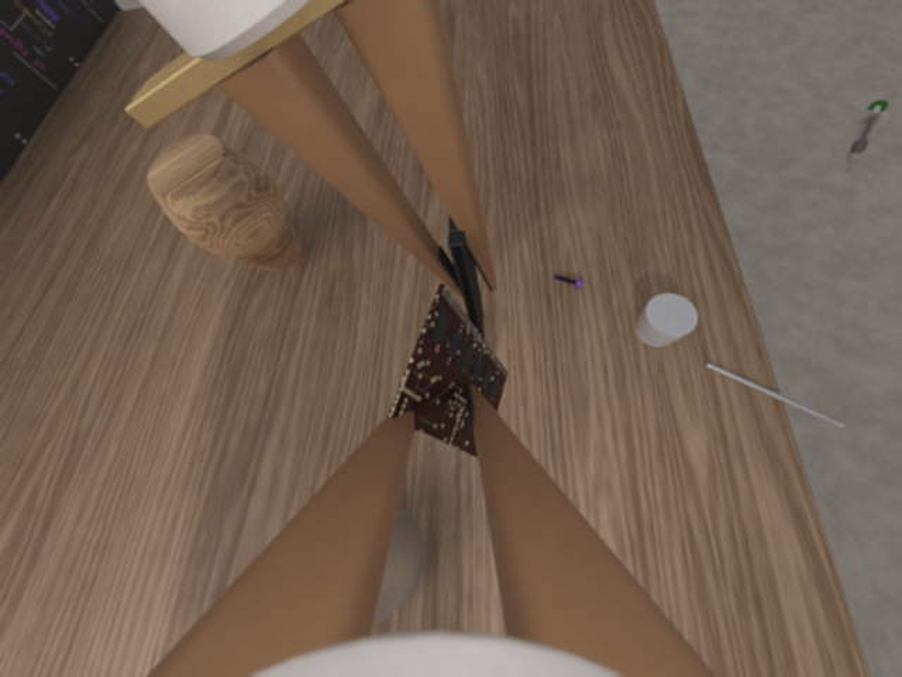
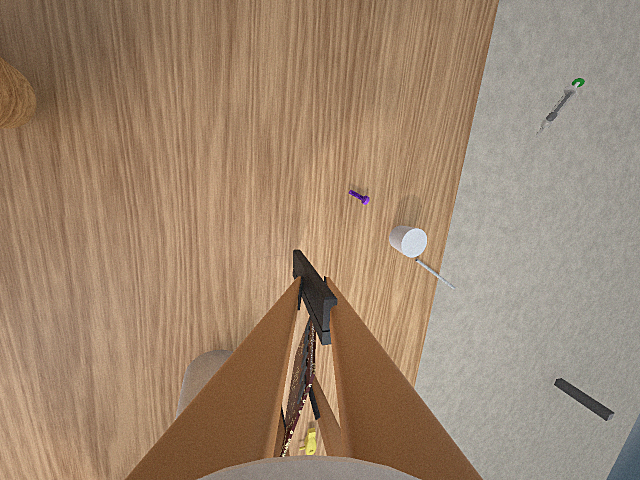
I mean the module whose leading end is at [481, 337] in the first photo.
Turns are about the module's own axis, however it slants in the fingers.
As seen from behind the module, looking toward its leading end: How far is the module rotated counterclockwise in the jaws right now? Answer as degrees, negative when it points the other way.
27

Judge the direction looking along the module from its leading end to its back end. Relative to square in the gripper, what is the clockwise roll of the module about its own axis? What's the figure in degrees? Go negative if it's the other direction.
27
